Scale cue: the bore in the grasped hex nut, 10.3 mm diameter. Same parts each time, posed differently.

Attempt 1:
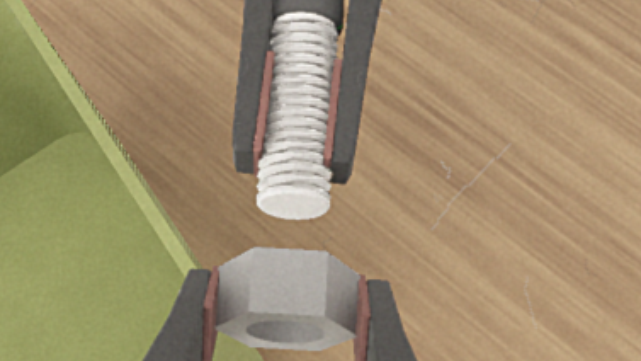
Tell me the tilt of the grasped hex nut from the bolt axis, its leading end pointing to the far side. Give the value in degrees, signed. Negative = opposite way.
0.0
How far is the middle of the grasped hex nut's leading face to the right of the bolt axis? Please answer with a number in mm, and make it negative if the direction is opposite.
0.0

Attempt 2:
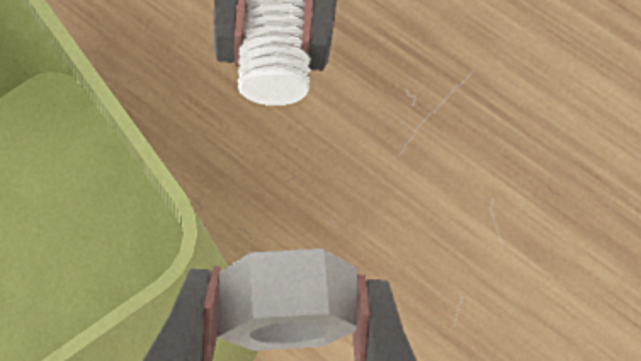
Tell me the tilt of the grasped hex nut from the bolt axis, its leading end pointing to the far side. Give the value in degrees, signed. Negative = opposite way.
-0.7
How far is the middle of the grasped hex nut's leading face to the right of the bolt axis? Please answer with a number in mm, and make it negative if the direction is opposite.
+2.2

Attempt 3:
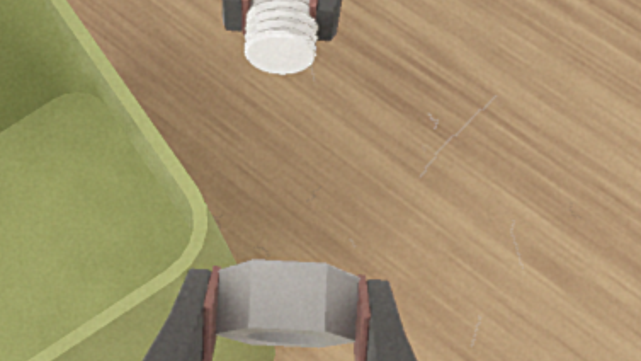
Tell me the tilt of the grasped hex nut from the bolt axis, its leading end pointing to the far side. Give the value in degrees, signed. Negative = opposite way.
-12.0
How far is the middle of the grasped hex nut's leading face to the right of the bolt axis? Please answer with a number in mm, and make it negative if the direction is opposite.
+3.0

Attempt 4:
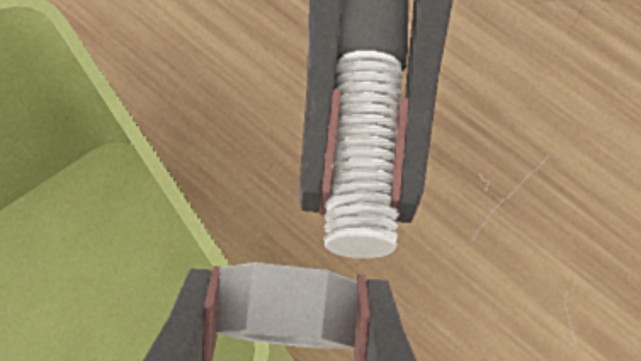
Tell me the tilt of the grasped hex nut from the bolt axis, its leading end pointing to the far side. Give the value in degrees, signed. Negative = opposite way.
-10.0
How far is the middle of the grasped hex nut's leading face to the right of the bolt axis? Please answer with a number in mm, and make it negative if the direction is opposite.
-8.9

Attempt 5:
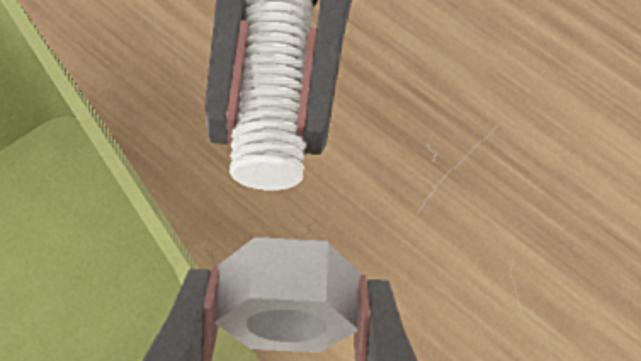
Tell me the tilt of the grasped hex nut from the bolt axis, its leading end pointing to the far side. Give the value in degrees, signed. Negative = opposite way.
+7.4
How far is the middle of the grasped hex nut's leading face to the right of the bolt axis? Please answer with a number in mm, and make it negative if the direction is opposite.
+3.7

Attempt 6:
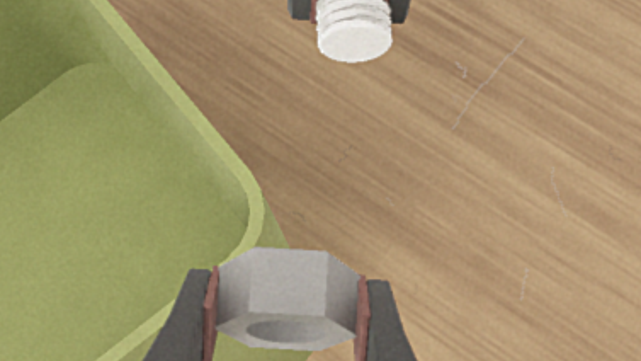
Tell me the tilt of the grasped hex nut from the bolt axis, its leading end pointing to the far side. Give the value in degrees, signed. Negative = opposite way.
+0.2
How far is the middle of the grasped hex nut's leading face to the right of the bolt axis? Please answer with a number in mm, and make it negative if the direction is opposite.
-9.6
